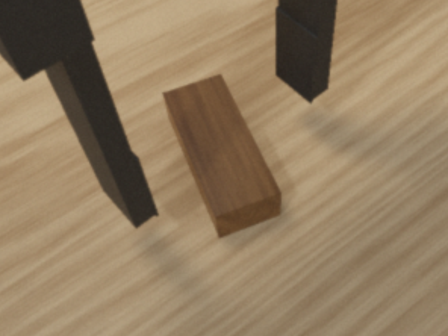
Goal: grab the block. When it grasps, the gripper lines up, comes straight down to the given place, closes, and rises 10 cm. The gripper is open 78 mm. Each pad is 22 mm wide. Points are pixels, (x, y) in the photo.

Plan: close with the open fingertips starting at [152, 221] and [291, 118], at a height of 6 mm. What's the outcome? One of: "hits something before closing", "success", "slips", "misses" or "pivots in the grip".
success
